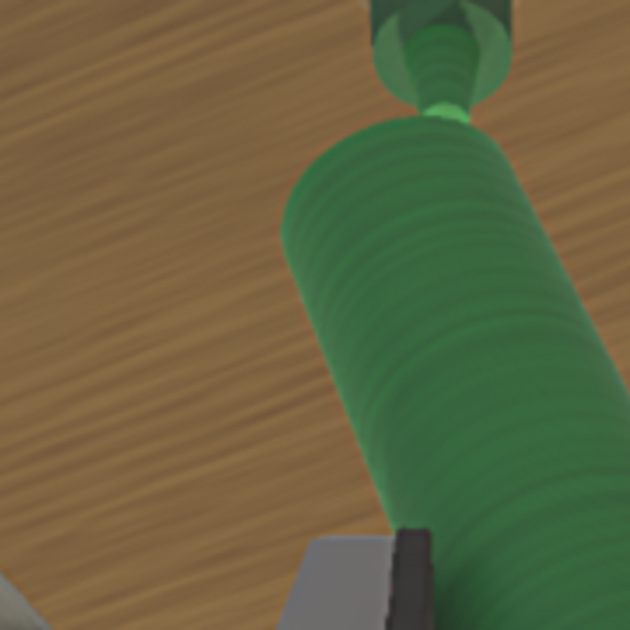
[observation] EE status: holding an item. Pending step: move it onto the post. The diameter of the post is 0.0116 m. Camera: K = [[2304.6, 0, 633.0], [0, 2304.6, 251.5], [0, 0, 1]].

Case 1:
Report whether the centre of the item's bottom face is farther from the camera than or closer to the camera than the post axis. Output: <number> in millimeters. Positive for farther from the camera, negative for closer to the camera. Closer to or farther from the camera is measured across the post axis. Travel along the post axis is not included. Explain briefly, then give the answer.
Leading end at [398, 210], post at [444, 123]
Gap along the axis ≈ 12.8 mm
Pushed straight on, it lands at [397, 97]
Its miss has a component of 26.4 px closer to the camera
Scale that way ≈ 11.22 px/mm
Offset = 26.4 / 11.22 = 2.4 mm
=> -2.4
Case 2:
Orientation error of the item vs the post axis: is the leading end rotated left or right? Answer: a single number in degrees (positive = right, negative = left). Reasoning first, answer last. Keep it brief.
Leading end at [398, 210]
30 mm back along its center line: [543, 530]
If it were straight, that would be at [400, 541]
The difference has a component of 143.6 px right
At about 17.4 px/mm, that's 143.6 / 17.4 = 8.3 mm
Its back end leans asin(8.3 / 30) = 16° that way, so its leading end points left
=> -16
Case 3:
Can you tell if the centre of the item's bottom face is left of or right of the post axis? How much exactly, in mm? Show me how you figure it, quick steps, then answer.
Leading end at [398, 210], post at [444, 123]
Gap along the axis ≈ 12.8 mm
Pushed straight on, it lands at [397, 97]
Its miss has a component of 47.2 px left
Scale that way ≈ 14.01 px/mm
Offset = 47.2 / 14.01 = 3.4 mm
=> 3.4 mm left
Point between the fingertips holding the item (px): [606, 586]
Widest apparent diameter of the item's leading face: 242 px
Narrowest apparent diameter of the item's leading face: 177 px
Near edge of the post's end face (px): [444, 103]
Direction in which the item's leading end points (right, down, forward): [-0.35, -0.63, 0.69]
